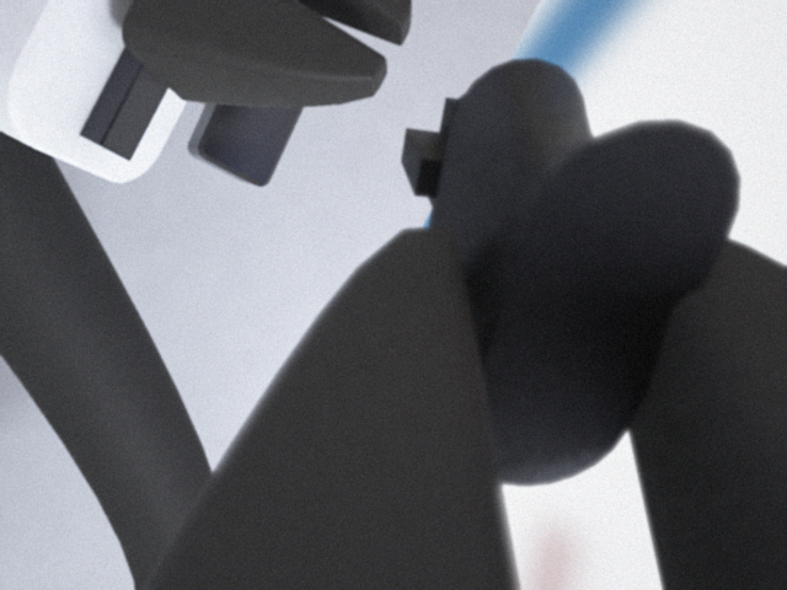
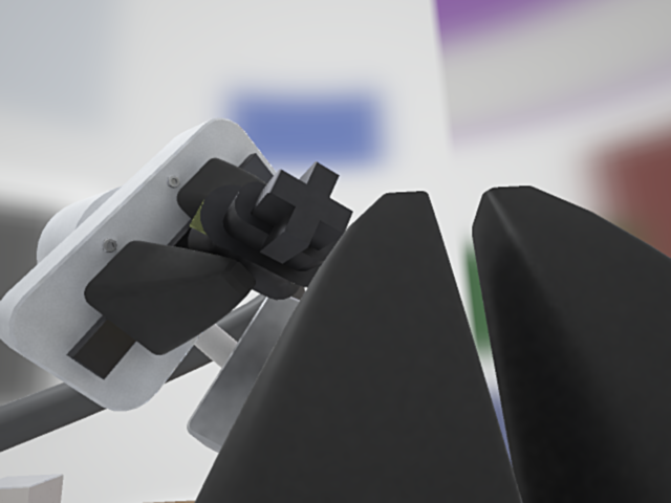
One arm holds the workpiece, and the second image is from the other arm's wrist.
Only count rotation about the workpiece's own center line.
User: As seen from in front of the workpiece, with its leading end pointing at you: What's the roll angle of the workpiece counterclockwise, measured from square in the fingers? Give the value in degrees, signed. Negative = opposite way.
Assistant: 11
